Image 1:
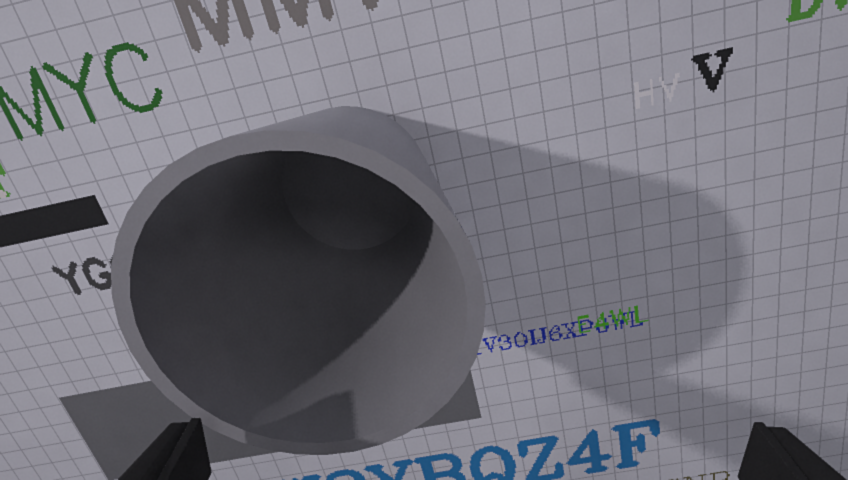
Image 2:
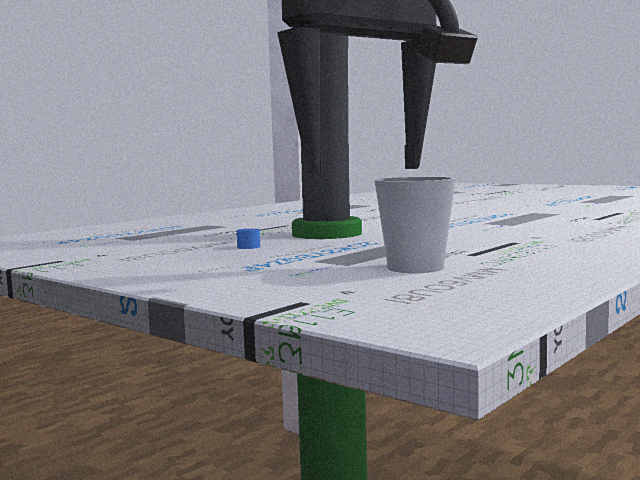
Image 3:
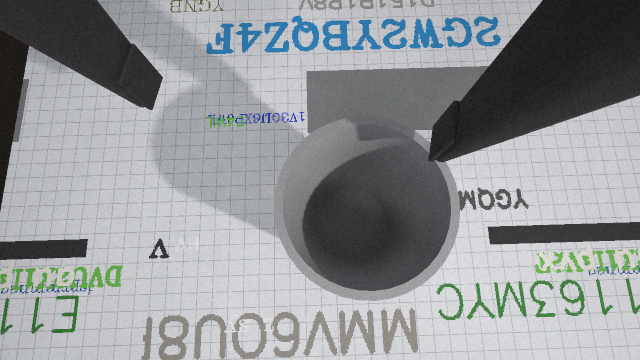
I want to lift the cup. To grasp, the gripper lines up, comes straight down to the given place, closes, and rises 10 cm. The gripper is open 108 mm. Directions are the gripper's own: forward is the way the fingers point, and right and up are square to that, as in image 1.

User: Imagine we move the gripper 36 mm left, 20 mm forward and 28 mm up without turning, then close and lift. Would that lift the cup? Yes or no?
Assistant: Yes

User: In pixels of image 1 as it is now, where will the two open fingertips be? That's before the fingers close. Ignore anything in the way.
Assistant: (51, 273) and (555, 276)

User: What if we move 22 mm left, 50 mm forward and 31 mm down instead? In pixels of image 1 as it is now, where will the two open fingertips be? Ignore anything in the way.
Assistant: (210, 402) and (564, 404)
